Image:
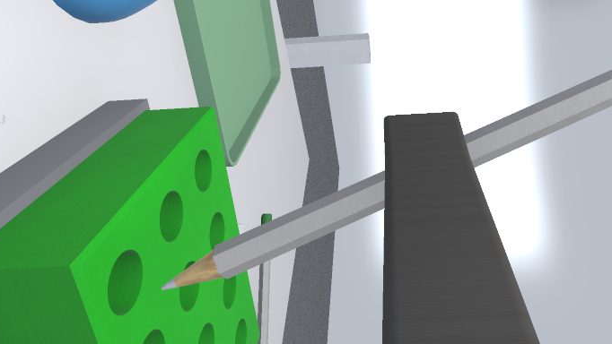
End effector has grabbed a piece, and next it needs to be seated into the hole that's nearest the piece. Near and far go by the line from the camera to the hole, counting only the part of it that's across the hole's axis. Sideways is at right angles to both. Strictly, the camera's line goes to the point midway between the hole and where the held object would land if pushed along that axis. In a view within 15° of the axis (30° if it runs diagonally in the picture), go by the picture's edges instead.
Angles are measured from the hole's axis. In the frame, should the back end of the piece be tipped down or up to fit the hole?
down
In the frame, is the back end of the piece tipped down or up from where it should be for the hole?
up
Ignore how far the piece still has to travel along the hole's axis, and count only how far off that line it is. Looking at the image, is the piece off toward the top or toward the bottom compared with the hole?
It's off toward the bottom of the image.
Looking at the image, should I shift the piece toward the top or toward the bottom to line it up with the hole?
Shift it toward the top of the image.
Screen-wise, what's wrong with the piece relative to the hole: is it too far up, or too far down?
It's too far down on the screen.
